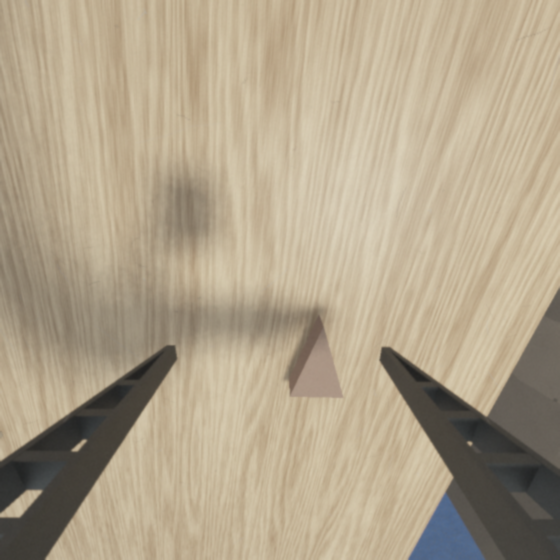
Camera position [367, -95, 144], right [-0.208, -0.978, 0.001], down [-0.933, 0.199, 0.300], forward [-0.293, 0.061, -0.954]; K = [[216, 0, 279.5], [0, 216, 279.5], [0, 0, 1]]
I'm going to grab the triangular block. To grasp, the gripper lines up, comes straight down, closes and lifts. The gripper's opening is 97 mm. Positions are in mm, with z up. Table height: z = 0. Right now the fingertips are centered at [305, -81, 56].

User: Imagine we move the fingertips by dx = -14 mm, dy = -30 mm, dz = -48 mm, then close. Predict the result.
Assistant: It's held firmly, and lifts cleanly.

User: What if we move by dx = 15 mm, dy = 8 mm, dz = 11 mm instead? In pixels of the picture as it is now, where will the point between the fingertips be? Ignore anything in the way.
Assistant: [252, 343]

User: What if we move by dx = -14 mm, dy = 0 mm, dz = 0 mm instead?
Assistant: [284, 376]

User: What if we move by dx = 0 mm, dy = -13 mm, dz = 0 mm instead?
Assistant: [305, 347]

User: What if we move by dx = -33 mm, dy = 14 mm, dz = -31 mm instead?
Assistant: [268, 369]
